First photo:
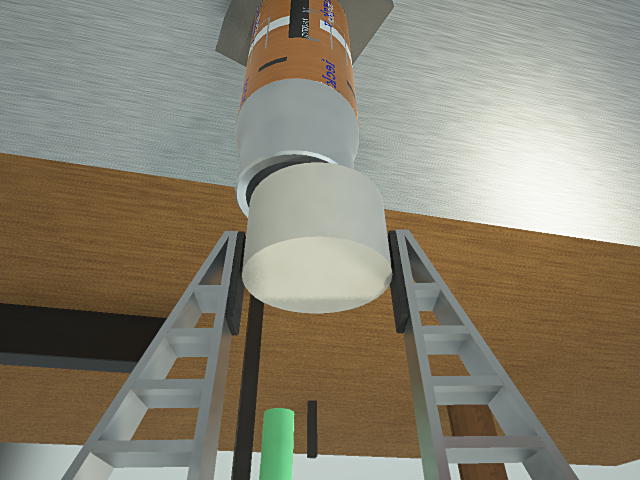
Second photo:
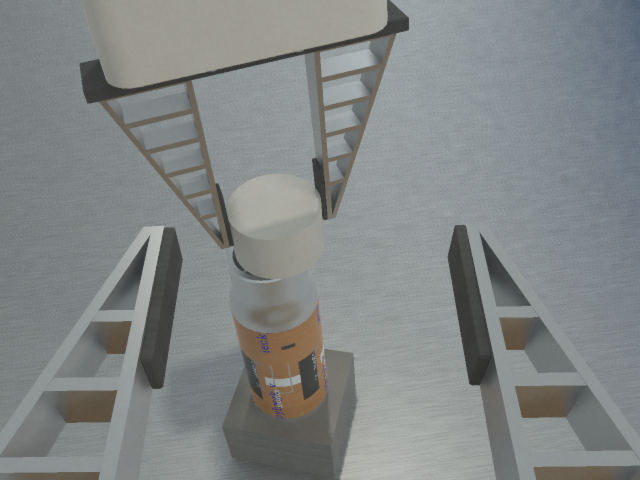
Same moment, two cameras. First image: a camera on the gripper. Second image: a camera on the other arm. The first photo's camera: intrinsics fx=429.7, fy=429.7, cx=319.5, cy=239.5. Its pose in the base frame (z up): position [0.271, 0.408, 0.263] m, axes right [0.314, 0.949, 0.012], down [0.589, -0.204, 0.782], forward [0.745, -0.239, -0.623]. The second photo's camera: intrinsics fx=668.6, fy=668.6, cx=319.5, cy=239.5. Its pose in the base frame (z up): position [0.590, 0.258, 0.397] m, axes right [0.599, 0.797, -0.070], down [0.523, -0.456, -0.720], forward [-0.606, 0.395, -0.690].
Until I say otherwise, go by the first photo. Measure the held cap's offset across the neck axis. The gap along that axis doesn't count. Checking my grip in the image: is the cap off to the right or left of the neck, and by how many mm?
Right, 7.2 mm

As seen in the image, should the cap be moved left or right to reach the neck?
Left

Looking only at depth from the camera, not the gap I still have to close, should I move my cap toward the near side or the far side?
Toward the near side.

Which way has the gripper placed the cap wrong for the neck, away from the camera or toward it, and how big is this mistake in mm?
Away from the camera, 1.4 mm.

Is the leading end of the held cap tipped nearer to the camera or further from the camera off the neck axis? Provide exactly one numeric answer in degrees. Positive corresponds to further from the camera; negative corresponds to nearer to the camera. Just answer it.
-3
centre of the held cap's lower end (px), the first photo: (316,210)
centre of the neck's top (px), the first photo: (295,199)
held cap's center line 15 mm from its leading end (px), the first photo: (316,246)
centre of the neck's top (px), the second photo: (265,251)
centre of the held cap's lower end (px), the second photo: (279,245)
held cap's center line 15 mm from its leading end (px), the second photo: (276,224)
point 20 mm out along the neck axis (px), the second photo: (260,222)
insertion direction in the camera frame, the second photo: [0.07, 0.72, 0.69]
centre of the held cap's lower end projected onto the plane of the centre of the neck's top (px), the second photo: (280,250)
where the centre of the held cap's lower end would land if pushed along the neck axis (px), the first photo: (316,202)

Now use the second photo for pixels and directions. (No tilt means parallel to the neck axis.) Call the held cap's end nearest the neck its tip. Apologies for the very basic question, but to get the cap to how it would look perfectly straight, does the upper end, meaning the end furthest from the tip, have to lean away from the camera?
Yes
